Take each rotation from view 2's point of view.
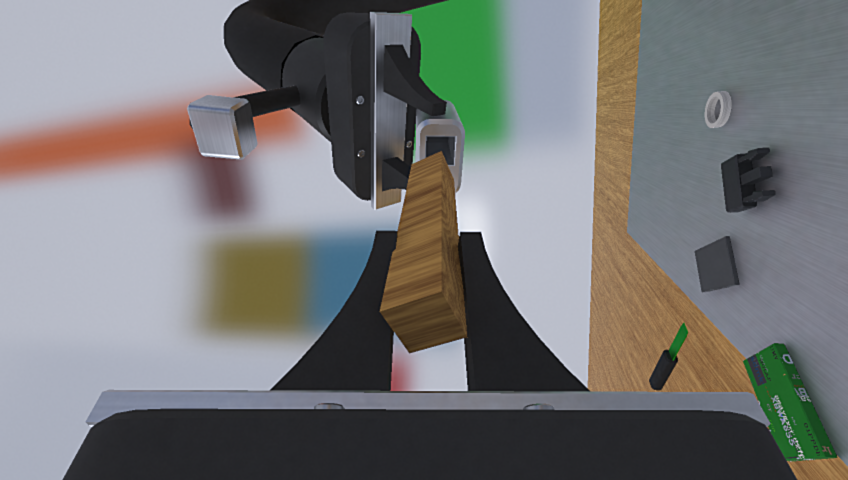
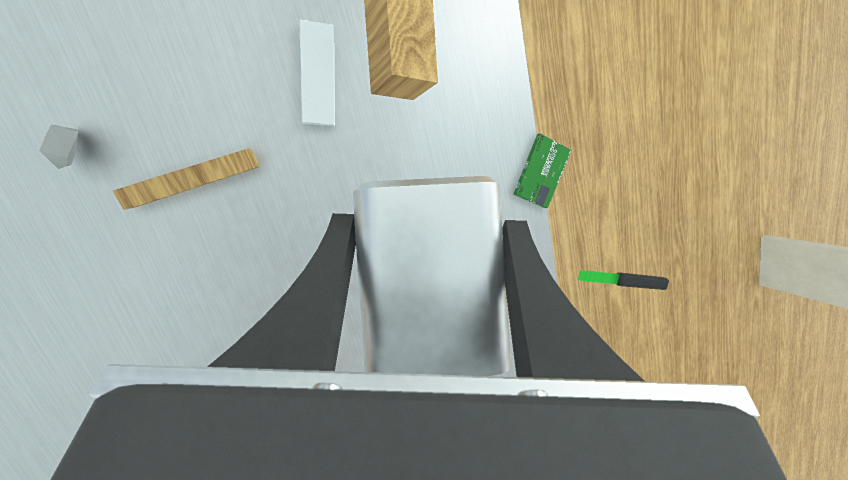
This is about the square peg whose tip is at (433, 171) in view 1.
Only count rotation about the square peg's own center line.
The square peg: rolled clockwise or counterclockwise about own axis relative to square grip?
Clockwise
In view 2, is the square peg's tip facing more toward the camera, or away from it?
Toward
